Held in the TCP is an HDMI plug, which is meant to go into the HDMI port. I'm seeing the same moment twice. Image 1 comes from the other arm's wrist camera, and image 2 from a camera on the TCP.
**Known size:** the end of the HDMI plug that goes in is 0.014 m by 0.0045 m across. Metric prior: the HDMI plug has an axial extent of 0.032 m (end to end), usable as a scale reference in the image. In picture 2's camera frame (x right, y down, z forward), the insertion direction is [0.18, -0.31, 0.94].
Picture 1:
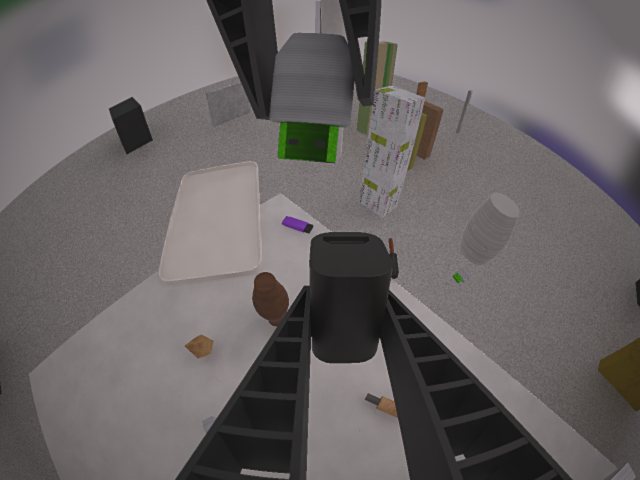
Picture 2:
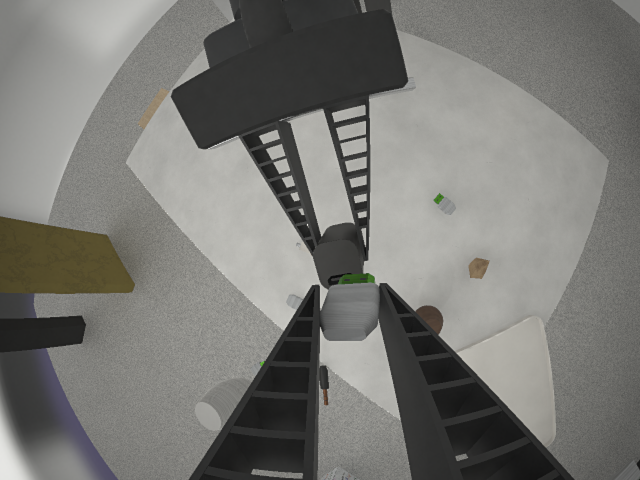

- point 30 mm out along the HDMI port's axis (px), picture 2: (334, 310)
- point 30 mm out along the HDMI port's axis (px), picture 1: (350, 142)
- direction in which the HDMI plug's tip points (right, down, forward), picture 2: [0.24, -0.42, 0.88]
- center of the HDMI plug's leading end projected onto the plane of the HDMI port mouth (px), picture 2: (359, 254)
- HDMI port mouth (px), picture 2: (341, 278)
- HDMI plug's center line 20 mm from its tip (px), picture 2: (350, 310)
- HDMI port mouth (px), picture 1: (346, 239)
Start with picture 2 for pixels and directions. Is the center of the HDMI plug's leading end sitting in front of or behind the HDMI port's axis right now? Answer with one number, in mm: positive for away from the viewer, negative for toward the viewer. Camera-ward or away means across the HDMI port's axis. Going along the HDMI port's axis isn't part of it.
-14.5
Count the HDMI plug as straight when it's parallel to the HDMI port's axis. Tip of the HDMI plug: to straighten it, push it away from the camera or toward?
Away
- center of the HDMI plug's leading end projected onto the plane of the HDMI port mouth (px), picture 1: (308, 257)
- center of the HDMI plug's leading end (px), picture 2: (357, 278)
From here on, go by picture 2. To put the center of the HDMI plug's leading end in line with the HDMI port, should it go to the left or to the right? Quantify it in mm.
left, 6.8 mm
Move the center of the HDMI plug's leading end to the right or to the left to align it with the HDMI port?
left
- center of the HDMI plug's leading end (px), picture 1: (306, 160)
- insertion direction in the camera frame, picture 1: [0.00, 0.90, 0.44]
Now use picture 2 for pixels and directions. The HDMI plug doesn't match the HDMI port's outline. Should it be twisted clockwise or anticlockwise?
anticlockwise
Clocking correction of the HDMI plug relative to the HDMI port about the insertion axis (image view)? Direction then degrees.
CCW 4 deg
